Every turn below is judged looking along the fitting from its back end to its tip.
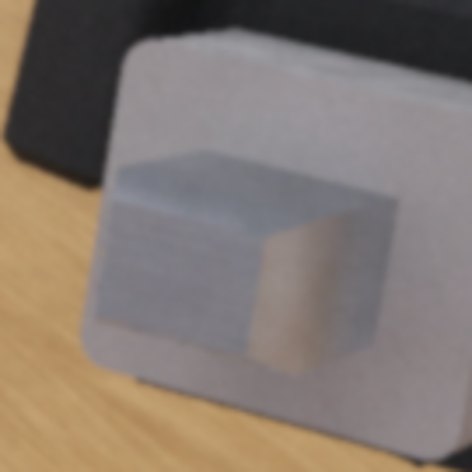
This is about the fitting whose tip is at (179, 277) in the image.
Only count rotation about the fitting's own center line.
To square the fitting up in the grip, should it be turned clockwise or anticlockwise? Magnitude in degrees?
anticlockwise, 6 deg
